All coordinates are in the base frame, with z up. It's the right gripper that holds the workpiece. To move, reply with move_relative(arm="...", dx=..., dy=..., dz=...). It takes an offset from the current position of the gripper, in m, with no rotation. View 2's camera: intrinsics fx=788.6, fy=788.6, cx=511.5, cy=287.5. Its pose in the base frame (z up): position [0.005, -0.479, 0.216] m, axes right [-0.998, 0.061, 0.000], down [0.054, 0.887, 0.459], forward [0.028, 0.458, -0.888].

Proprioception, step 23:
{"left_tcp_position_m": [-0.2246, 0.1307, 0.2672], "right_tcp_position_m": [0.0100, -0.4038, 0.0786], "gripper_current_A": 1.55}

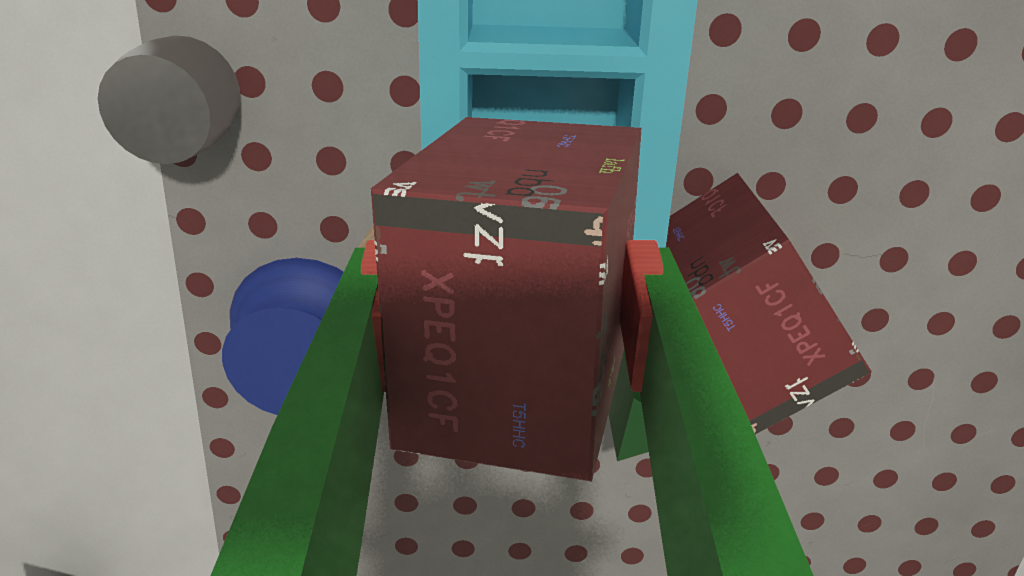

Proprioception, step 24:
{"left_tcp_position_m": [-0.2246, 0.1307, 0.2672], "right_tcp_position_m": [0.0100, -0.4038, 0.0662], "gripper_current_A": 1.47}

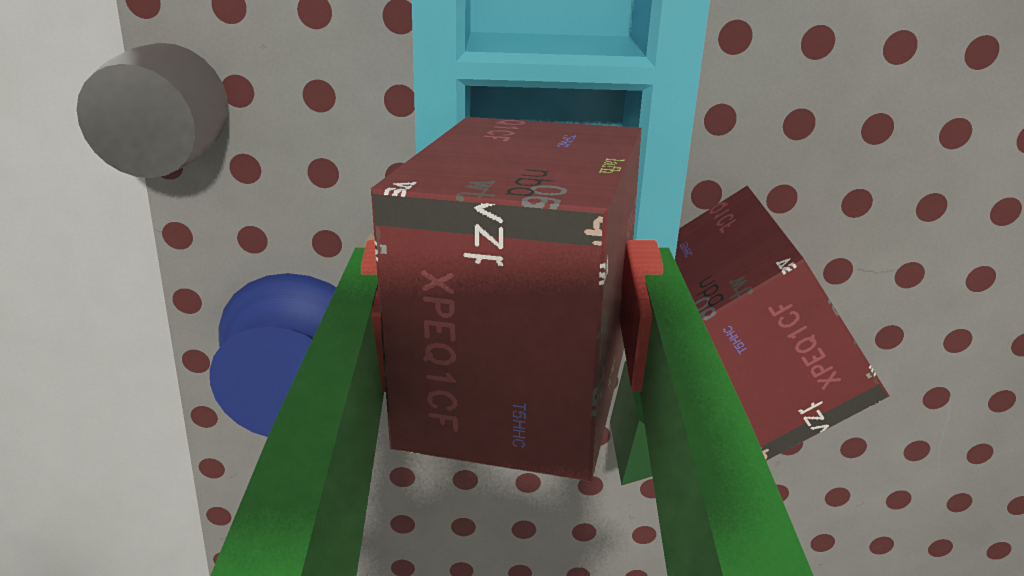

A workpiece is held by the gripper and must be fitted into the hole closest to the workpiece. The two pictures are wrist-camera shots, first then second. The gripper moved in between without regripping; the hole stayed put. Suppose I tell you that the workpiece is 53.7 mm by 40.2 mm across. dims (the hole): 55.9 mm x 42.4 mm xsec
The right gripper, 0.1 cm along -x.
move_relative(arm="right", dx=-0.0010, dy=0.0000, dz=0.0000)
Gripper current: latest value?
1.47 A
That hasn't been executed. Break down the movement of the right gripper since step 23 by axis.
[0.0000, 0.0000, -0.0124]
